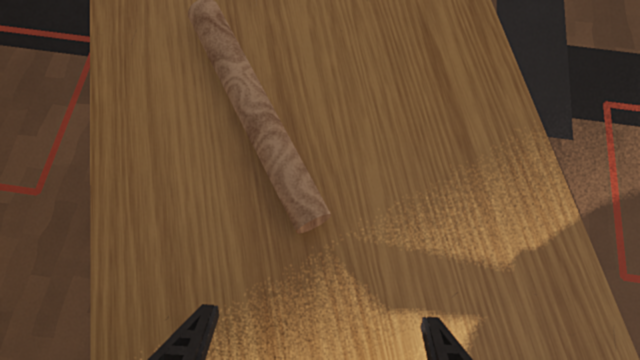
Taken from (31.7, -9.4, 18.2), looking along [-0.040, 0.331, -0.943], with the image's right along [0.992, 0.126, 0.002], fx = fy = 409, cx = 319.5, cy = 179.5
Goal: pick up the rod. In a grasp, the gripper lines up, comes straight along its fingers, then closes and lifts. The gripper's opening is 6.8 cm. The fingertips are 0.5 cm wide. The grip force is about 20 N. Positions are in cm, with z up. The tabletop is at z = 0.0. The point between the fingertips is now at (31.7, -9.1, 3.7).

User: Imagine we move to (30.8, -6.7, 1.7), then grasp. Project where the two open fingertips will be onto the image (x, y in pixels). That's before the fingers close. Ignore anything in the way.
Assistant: (221, 247) and (389, 256)

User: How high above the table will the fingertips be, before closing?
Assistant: 1.7 cm

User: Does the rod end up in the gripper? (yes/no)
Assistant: no

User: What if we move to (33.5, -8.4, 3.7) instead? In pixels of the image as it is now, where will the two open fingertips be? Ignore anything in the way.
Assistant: (275, 296) and (475, 307)

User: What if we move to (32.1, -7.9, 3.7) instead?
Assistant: (239, 275) and (436, 286)

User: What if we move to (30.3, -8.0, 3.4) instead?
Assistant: (189, 272) and (381, 282)

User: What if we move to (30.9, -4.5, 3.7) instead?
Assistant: (224, 179) and (405, 189)

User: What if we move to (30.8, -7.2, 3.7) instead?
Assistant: (207, 251) and (399, 261)

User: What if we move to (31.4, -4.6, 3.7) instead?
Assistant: (237, 183) and (419, 192)
